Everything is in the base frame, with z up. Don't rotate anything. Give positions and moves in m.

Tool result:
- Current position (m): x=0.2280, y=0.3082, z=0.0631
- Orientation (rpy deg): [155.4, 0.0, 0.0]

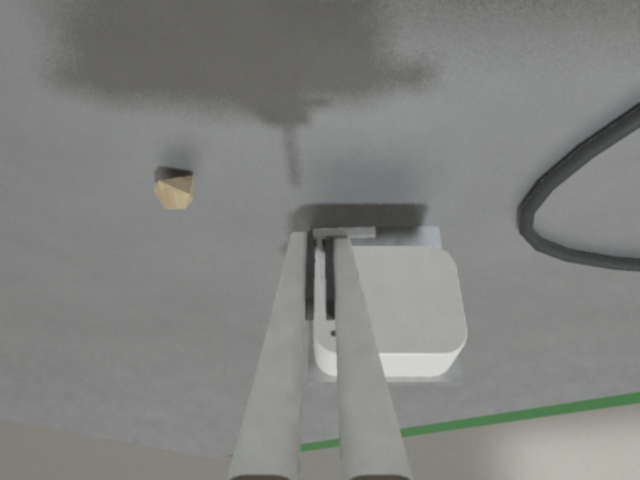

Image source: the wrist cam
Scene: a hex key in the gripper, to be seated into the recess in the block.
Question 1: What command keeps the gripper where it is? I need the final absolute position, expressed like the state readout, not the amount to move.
x=0.2280, y=0.3082, z=0.0631
